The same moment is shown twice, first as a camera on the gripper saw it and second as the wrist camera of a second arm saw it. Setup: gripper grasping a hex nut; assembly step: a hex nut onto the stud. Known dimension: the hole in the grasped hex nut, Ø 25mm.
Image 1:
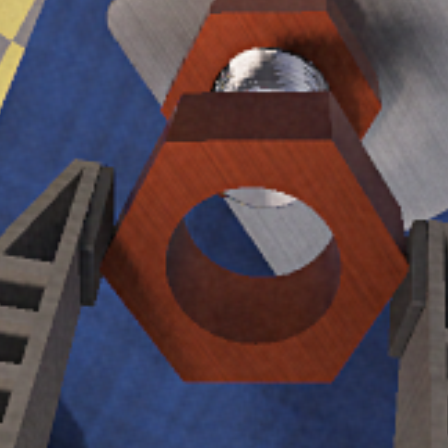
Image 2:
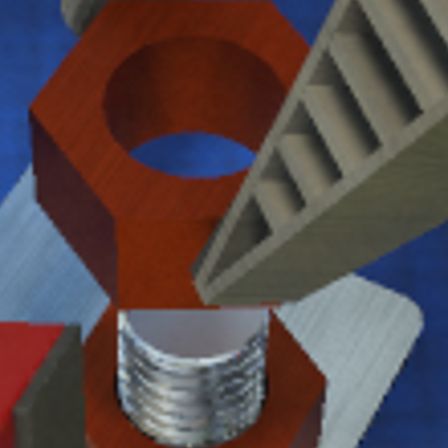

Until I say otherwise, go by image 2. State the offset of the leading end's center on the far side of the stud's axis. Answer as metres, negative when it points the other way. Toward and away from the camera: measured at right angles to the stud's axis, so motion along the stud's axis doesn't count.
0.000
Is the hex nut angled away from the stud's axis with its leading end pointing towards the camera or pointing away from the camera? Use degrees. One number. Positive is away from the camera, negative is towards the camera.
0
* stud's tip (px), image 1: (265, 152)
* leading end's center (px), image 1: (260, 208)
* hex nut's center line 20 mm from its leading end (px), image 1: (253, 267)
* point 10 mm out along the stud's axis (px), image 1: (262, 174)
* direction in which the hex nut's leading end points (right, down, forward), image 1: [0.05, -0.46, 0.89]
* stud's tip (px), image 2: (194, 300)
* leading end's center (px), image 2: (193, 200)
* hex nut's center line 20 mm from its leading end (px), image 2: (196, 107)
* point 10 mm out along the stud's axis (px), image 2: (195, 261)
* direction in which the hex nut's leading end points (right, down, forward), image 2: [-0.11, 0.54, 0.84]
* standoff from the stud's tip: 0.024 m
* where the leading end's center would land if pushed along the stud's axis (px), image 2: (191, 299)
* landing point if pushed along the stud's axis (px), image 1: (267, 150)
